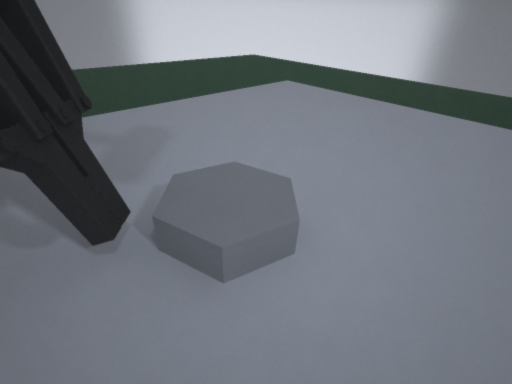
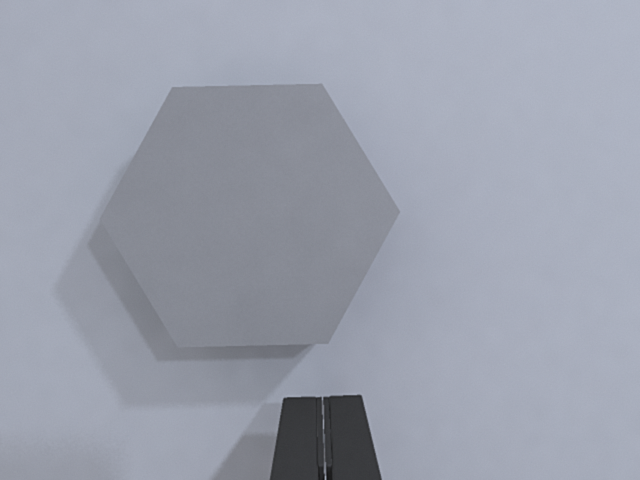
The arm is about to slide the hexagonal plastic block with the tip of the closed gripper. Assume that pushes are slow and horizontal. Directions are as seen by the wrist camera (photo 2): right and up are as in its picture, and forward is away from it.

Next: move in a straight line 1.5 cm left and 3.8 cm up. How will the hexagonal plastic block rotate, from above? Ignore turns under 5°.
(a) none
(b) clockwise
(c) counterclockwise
a

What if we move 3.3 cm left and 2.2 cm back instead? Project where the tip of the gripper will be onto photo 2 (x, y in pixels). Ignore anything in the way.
(162, 443)
